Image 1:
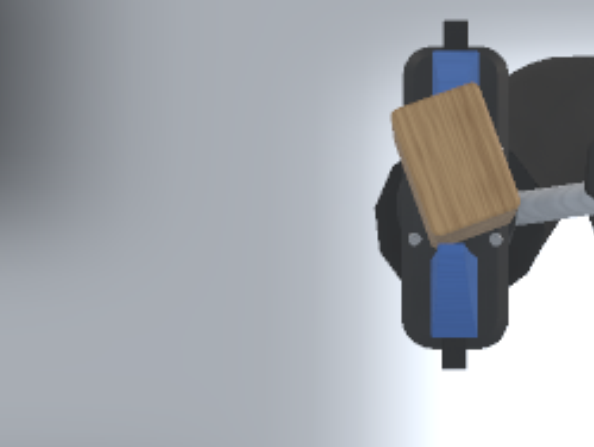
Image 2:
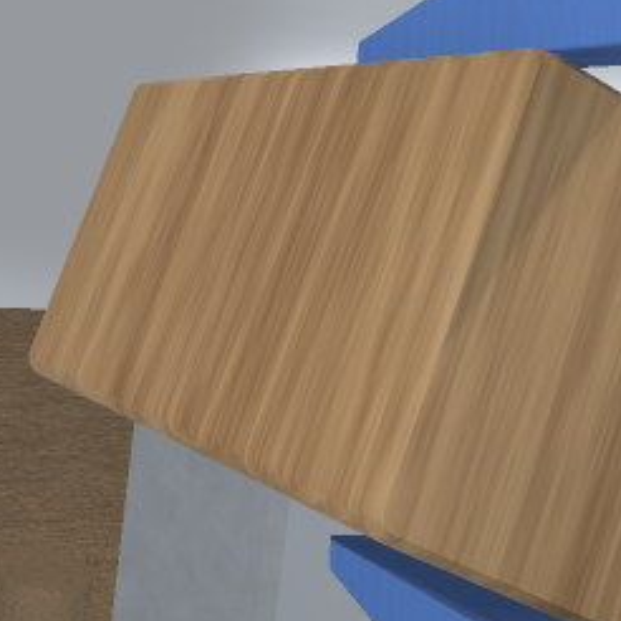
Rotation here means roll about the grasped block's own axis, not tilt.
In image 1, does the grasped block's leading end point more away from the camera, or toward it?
Toward

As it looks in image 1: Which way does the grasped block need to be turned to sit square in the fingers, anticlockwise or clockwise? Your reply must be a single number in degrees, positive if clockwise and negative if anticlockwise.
20

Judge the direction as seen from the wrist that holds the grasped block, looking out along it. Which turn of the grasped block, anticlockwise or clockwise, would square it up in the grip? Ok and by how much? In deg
Anticlockwise, 20 deg

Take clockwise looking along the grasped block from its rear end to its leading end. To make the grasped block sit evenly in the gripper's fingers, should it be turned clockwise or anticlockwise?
Anticlockwise
